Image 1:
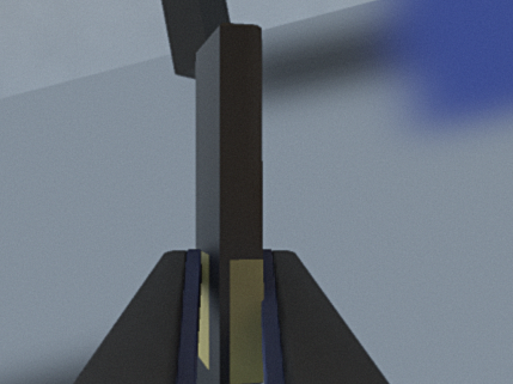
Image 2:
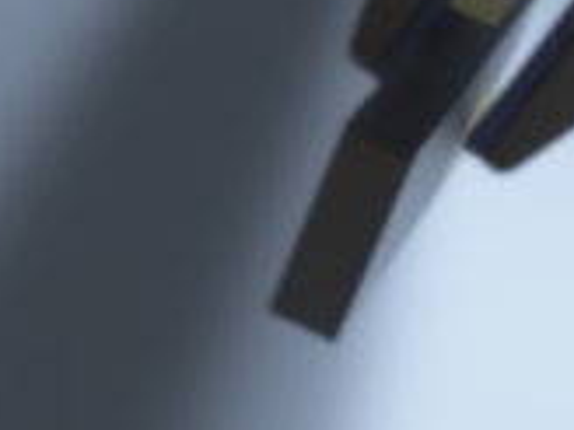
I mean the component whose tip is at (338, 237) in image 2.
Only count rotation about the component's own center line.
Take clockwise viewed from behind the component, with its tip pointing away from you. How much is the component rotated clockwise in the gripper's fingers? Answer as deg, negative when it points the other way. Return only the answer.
14
